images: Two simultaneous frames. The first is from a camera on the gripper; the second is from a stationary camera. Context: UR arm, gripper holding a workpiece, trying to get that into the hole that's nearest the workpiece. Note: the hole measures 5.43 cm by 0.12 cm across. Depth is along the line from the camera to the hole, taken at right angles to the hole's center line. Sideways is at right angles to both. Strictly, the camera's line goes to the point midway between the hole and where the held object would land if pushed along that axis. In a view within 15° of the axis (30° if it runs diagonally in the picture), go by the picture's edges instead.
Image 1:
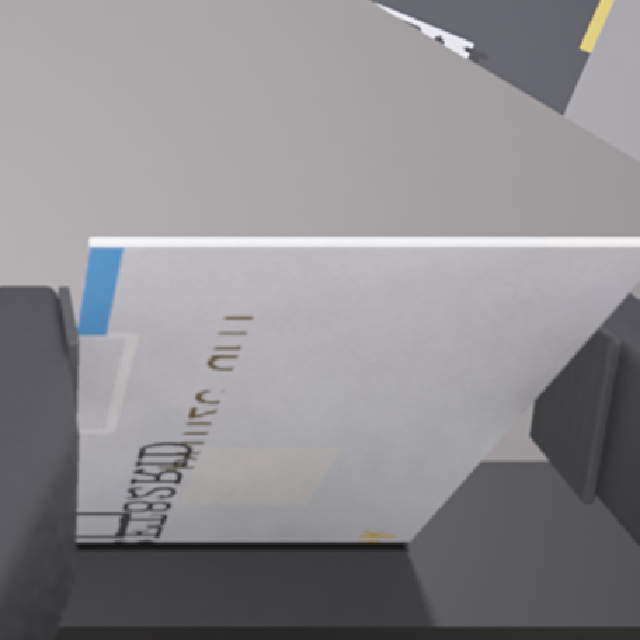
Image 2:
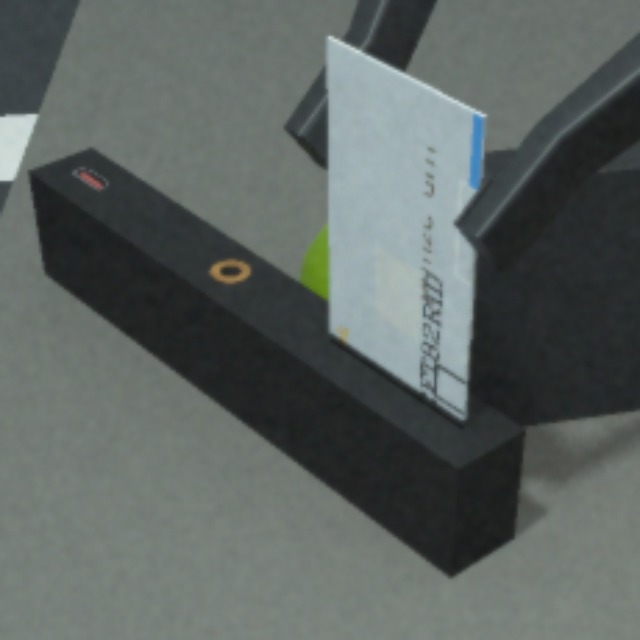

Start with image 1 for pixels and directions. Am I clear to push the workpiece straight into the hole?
Yes. It's lined up and straight, so slide it straight in.
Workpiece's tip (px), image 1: (226, 539)
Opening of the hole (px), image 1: (224, 544)
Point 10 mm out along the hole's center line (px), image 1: (235, 522)
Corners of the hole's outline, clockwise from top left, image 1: (50, 540), (397, 540), (399, 548), (50, 548)
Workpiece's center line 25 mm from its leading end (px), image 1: (258, 477)
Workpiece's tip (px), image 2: (395, 374)
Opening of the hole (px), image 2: (395, 381)
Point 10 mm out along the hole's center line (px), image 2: (395, 351)
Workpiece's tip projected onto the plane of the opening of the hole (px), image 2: (395, 381)
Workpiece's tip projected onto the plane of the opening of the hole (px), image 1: (223, 544)
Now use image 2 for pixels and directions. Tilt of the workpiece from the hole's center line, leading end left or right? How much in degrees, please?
0°
